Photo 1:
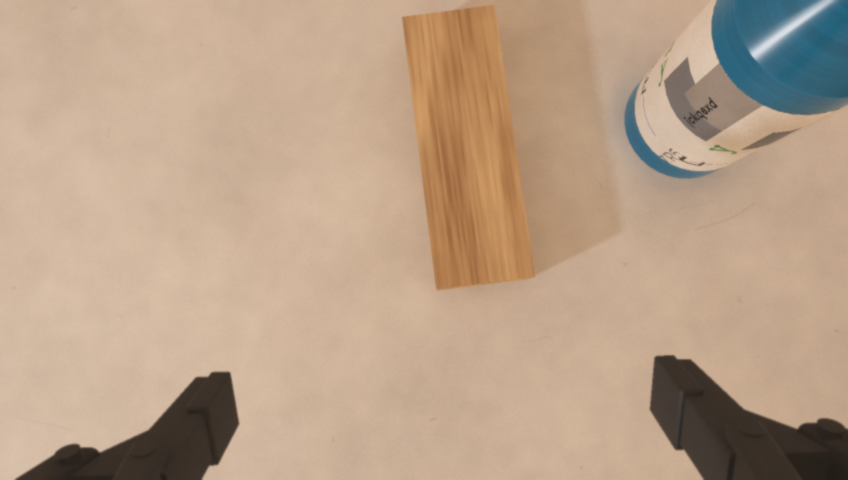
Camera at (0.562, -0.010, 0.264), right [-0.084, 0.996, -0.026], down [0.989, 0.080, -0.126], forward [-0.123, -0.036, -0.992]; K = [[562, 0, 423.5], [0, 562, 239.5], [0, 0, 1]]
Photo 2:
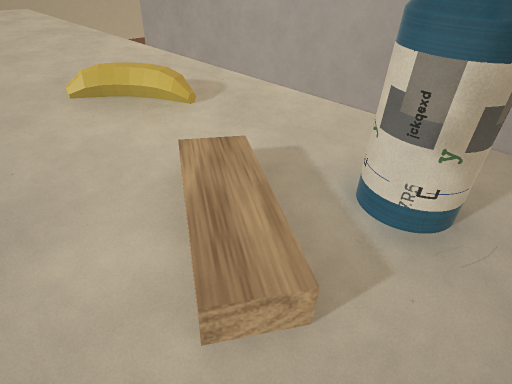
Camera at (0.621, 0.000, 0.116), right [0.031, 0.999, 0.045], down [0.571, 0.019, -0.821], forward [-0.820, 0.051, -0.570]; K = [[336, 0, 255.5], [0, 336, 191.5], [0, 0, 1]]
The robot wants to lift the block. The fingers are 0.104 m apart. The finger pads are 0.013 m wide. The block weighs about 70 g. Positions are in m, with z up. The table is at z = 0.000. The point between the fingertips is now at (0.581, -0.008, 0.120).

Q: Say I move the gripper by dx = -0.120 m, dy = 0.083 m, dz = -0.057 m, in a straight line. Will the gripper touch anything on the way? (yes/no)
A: yes
